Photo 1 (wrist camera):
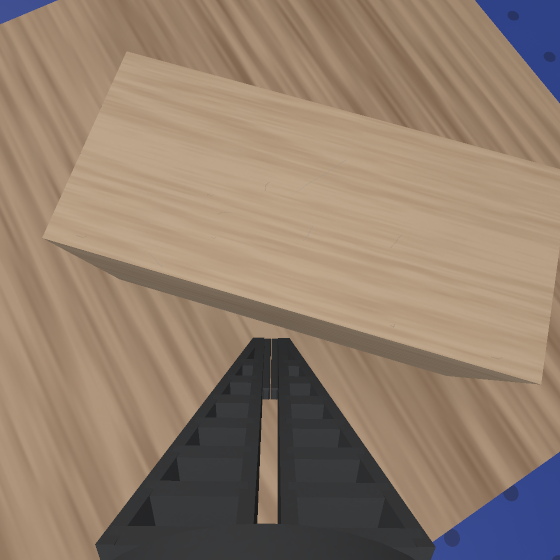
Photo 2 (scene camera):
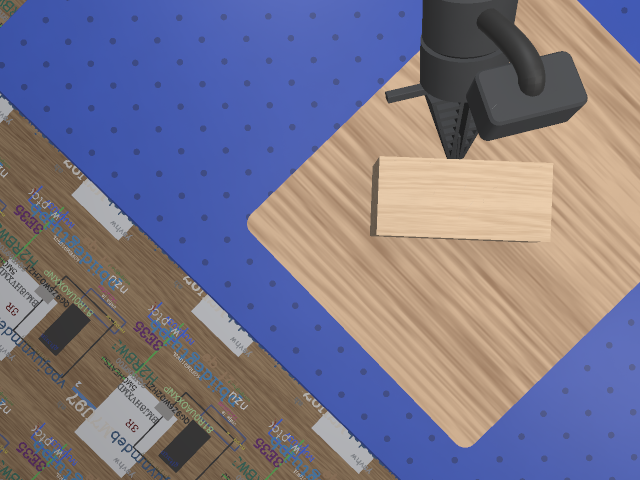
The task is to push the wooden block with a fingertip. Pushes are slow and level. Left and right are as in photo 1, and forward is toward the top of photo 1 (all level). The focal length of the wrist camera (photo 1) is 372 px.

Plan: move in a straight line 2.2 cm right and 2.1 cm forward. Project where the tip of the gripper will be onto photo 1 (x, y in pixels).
[330, 287]

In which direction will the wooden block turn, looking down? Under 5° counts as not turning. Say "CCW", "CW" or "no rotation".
CCW

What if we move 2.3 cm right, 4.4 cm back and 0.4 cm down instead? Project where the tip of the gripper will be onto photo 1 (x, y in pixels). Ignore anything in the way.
[336, 470]
